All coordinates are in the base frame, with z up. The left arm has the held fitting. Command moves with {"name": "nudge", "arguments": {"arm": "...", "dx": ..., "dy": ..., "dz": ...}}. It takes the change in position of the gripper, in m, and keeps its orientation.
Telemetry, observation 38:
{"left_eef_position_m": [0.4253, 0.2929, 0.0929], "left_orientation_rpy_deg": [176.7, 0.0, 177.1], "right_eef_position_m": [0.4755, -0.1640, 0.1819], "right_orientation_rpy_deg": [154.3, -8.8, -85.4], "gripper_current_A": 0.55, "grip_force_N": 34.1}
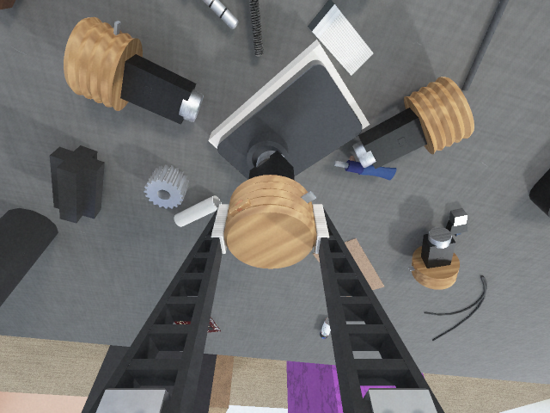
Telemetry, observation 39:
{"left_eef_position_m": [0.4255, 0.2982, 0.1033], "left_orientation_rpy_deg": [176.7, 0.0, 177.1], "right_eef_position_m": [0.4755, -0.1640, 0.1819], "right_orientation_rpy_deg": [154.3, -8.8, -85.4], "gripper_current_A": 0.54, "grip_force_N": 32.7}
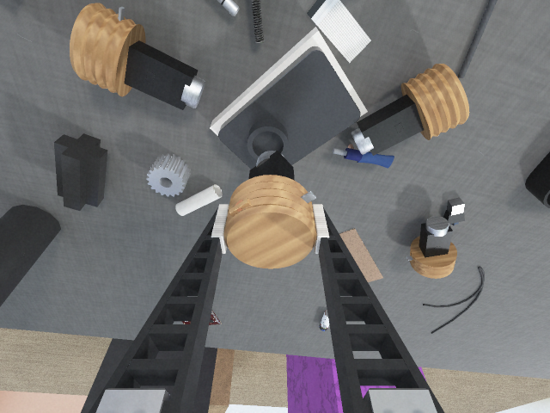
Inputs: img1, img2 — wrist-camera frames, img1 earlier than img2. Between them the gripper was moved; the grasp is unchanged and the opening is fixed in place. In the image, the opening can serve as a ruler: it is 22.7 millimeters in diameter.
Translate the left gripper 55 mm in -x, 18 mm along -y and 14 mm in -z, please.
{"name": "nudge", "arguments": {"arm": "left", "dx": -0.0550, "dy": -0.0180, "dz": -0.0140}}

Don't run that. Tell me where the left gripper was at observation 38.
[0.4253, 0.2929, 0.0929]
